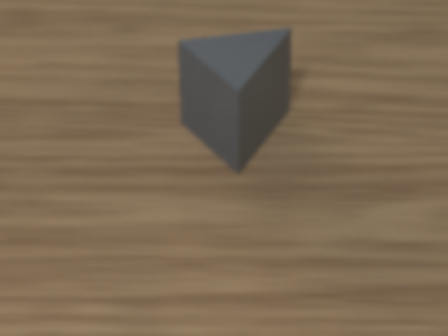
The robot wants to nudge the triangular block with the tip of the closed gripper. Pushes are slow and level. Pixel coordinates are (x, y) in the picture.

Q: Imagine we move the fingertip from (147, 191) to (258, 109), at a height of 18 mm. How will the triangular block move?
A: It slides, and turns counterclockwise by about 35° (seen from above).
